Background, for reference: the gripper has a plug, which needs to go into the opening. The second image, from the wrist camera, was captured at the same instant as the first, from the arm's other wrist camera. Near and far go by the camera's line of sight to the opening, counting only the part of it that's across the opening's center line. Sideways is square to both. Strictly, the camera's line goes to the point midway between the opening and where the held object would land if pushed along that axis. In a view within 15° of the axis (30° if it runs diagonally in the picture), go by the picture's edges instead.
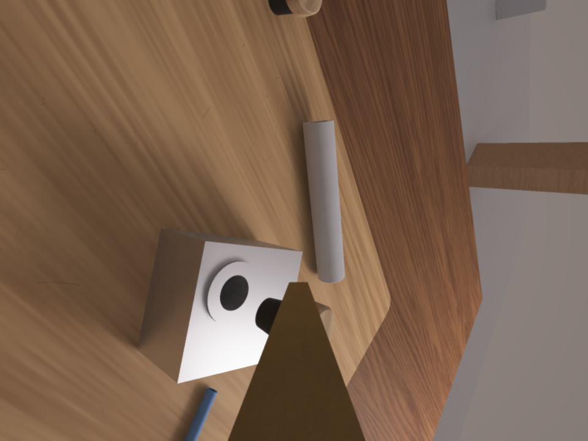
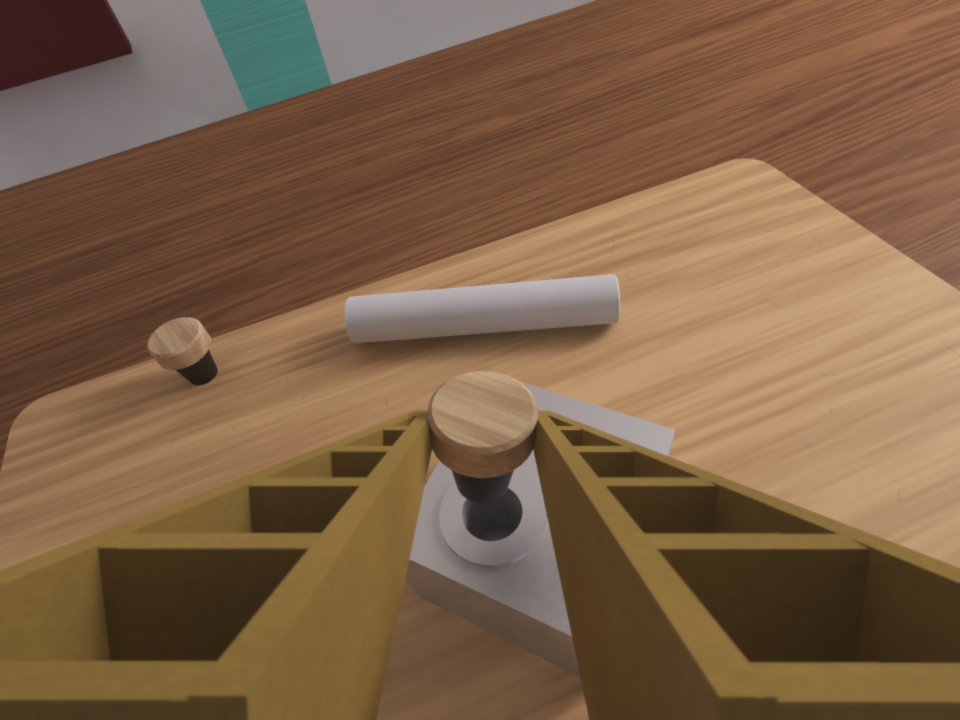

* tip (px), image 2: (482, 480)
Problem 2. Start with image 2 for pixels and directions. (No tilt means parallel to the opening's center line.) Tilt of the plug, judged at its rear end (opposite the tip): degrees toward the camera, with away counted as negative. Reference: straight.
-4.6°
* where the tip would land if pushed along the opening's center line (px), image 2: (492, 523)
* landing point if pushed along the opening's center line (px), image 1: (229, 296)
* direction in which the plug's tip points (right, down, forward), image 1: [-0.82, -0.21, 0.53]
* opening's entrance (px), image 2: (492, 511)
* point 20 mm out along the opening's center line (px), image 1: (264, 305)
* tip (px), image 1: (265, 312)
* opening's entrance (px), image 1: (234, 293)
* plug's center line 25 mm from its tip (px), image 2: (482, 412)
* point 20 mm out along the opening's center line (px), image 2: (483, 476)
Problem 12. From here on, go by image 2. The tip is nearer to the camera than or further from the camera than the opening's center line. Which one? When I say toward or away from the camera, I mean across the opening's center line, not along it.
nearer
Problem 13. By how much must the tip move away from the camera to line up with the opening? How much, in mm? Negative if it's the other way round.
+3.3
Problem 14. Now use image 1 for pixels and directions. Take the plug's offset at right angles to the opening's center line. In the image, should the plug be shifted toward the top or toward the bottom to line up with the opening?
Toward the top
